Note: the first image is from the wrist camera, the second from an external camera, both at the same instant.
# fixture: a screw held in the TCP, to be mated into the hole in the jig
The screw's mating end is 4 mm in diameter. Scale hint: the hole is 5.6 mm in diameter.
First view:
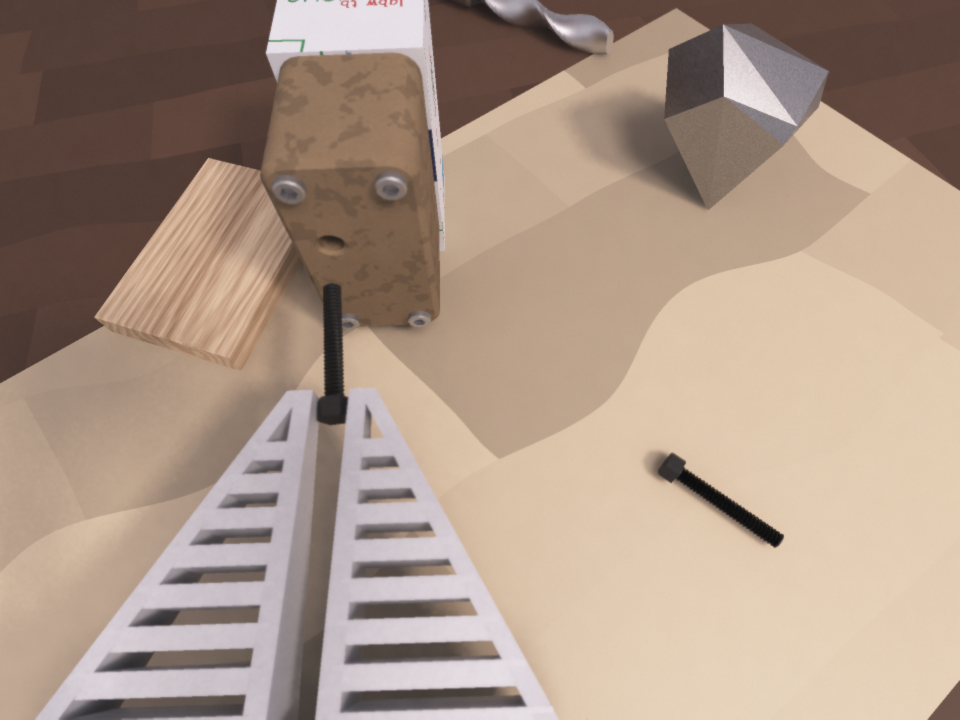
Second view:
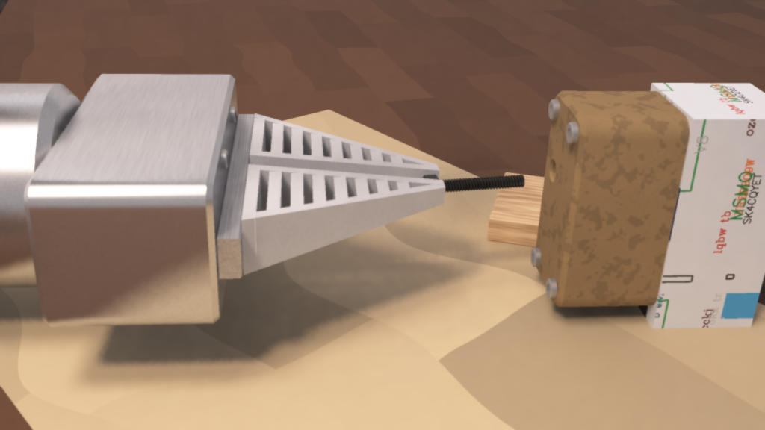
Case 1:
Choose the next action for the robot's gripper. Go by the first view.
Swing the screw's rear end 6 deg left, pivoting on its tip. Move the screw 1.1 mm left and 3.1 mm to the near side. Then push it straight in.
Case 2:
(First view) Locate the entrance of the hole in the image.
(331, 245)
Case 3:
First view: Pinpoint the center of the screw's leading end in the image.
(332, 287)
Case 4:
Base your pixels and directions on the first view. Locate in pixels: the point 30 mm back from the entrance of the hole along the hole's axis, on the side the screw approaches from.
(318, 370)
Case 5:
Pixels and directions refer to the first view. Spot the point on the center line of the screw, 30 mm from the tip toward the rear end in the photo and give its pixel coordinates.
(334, 418)
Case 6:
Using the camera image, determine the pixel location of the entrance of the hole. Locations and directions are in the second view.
(552, 170)
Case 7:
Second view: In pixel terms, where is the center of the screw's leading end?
(522, 180)
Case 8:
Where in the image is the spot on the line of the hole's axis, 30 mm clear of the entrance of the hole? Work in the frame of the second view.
(453, 171)
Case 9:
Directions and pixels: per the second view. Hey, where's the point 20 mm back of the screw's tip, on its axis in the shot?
(458, 185)
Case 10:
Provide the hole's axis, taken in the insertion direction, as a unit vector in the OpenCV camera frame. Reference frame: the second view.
[1.00, -0.01, 0.09]
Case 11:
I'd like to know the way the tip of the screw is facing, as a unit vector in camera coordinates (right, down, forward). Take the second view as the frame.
[0.98, -0.07, 0.17]
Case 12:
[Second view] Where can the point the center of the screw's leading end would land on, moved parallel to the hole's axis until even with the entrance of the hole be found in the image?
(551, 180)
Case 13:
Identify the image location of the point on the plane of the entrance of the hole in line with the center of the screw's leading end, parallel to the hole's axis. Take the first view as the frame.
(335, 254)
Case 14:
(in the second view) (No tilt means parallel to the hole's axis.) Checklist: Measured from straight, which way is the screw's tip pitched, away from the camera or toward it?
The tip is pitched 5° away from the camera.
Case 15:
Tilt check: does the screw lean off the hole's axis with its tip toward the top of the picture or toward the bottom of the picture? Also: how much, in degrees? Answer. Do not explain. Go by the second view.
up, 3 deg
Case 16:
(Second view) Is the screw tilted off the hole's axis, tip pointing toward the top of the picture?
yes
